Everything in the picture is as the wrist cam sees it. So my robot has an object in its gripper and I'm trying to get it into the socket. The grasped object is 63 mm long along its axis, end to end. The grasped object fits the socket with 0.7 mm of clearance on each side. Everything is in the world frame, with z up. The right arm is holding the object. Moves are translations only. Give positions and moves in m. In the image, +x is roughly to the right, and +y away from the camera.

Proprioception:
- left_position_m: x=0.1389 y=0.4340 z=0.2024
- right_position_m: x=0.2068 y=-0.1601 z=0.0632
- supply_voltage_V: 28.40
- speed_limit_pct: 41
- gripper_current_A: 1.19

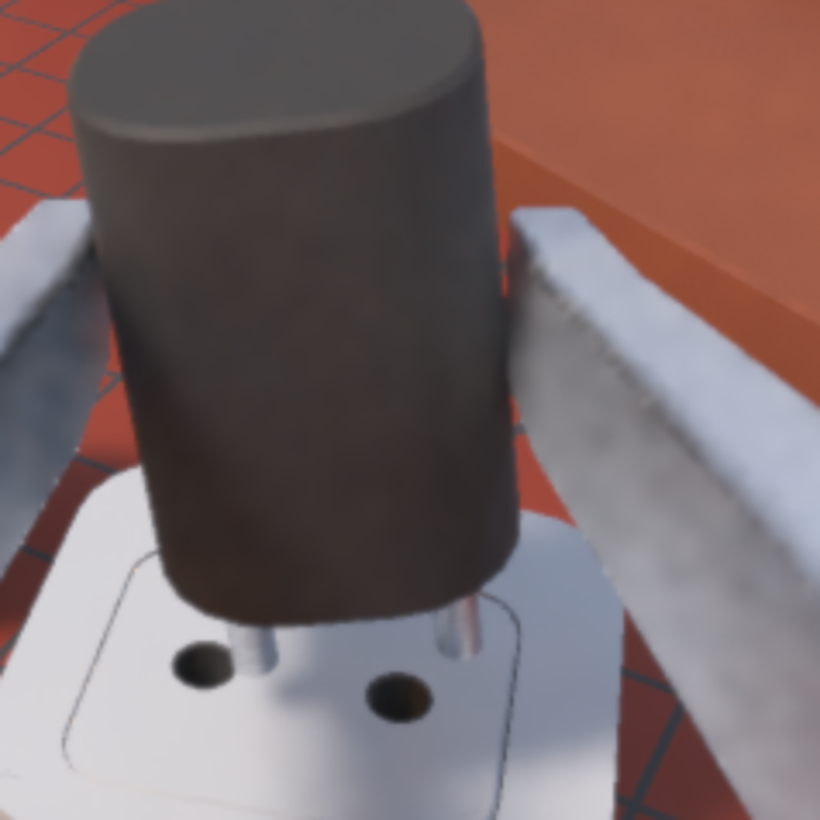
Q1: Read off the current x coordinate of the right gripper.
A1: 0.2068 m
